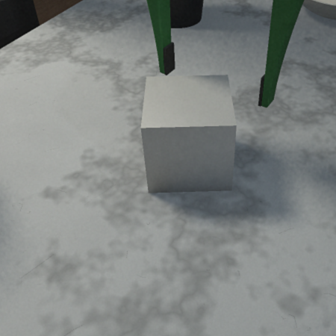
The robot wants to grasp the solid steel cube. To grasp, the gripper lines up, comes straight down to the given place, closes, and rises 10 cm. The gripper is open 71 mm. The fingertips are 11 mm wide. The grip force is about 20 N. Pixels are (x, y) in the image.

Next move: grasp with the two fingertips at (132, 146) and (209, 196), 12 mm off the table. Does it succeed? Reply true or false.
false
